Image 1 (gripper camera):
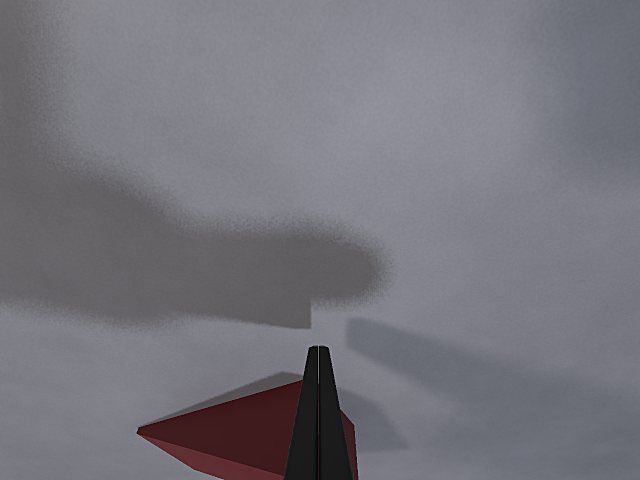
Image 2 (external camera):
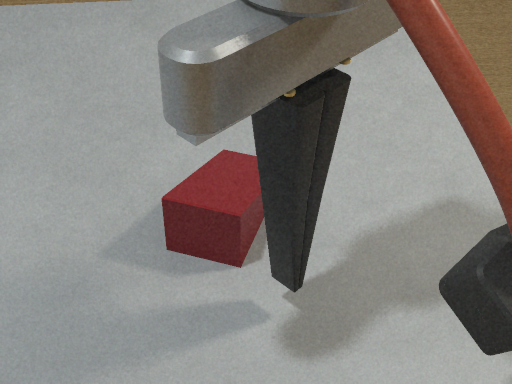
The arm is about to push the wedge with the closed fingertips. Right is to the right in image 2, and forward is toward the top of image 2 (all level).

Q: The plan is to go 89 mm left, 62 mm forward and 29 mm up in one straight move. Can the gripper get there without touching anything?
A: No.
